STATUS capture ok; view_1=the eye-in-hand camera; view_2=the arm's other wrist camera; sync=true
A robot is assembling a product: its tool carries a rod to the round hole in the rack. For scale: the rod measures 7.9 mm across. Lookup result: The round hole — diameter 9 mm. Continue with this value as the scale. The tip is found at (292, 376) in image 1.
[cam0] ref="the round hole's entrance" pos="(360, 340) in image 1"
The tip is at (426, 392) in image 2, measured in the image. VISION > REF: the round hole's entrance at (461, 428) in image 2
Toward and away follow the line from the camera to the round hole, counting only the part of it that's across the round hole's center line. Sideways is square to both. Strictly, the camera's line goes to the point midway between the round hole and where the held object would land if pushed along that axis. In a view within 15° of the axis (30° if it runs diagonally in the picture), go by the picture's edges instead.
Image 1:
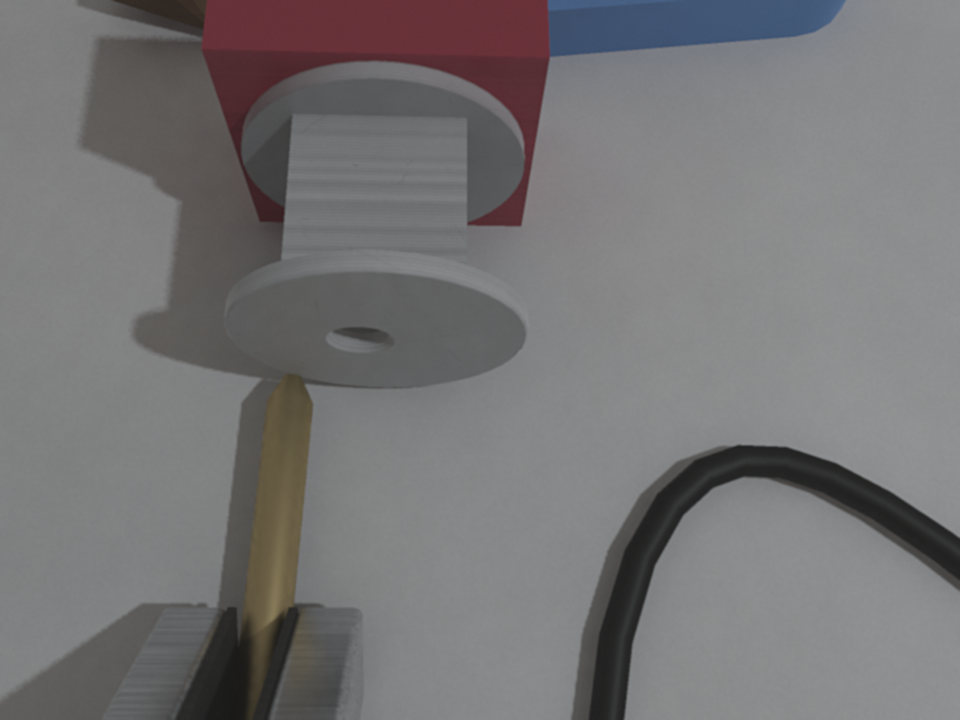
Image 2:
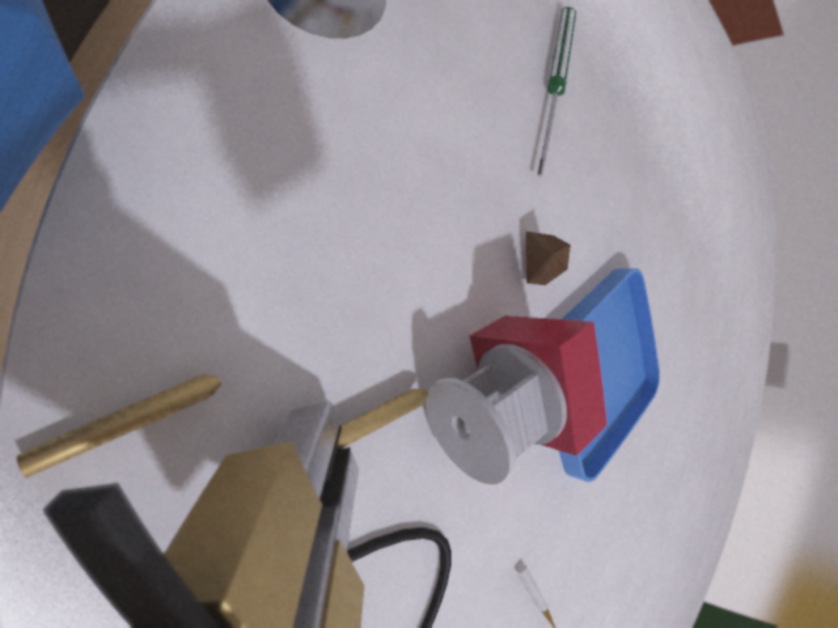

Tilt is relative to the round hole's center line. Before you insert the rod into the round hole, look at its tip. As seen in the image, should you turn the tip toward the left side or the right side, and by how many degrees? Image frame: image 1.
The left side, 1.9 degrees
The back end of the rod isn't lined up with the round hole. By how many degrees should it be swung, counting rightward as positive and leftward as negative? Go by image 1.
+1.9°
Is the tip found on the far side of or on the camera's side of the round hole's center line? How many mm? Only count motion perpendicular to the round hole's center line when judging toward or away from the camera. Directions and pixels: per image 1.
18 mm to the far side
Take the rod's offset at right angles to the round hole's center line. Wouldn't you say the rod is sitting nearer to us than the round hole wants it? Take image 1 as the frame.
No
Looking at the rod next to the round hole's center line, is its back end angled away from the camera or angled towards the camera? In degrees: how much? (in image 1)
1.0 degrees away
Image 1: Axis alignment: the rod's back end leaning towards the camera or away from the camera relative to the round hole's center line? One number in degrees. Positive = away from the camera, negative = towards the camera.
1.0
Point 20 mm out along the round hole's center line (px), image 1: (354, 463)
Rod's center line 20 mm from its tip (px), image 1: (280, 490)
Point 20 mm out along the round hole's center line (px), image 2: (421, 455)
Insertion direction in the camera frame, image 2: [0.77, -0.36, 0.53]
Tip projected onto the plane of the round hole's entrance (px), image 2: (426, 392)
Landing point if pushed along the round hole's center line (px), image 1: (292, 375)
